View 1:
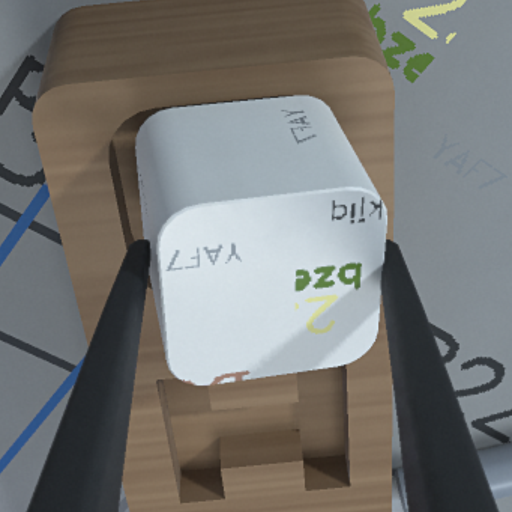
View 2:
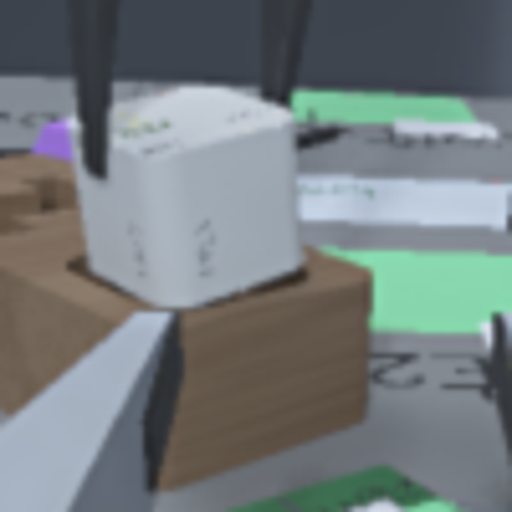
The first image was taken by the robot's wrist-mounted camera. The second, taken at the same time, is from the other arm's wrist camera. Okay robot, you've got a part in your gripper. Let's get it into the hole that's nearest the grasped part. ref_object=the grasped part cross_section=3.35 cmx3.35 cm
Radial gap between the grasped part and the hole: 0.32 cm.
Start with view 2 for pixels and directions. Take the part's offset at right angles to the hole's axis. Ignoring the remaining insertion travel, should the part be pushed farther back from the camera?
Yes.
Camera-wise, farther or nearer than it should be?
Nearer
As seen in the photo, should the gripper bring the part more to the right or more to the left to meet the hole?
It should bring it more to the left.
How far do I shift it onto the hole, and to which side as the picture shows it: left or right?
1.5 mm to the left
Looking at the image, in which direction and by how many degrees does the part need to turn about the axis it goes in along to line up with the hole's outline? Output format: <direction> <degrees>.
counterclockwise 4.3
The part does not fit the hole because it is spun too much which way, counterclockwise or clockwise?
clockwise
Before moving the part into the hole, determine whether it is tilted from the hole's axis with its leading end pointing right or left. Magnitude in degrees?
right, 6.4°
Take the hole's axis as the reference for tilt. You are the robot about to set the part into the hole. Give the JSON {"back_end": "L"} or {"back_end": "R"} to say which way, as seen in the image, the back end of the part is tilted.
{"back_end": "L"}
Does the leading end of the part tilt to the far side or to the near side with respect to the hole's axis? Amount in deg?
far side, 5.5°
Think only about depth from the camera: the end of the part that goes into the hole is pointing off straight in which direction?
Away from the camera
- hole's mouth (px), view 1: x=231, y=203
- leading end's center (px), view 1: x=237, y=189
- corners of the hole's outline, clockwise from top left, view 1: x=98, y=113, x=340, y=89, x=346, y=280, x=136, y=301
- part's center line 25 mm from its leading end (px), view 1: x=268, y=275
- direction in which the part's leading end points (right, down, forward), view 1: [-0.21, -0.59, 0.78]
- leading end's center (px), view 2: x=197, y=263
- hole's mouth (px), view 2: x=189, y=269
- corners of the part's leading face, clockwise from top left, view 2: x=78, y=264, x=219, y=218, x=317, y=262, x=171, y=316
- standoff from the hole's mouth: 2.7 mm
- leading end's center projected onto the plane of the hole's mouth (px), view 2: x=196, y=276
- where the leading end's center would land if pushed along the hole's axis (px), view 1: x=237, y=181
